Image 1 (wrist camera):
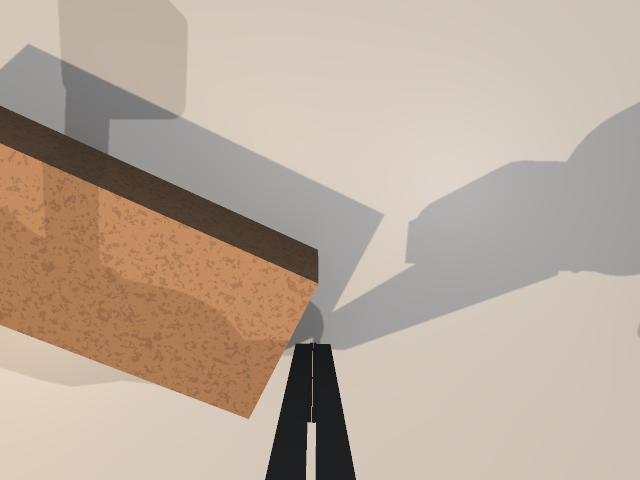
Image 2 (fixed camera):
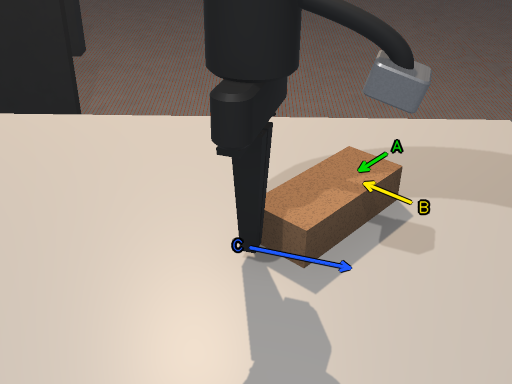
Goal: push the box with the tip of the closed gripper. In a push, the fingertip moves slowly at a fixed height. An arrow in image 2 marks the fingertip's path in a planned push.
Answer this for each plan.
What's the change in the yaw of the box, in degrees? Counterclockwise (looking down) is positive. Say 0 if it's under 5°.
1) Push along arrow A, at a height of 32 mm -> 0
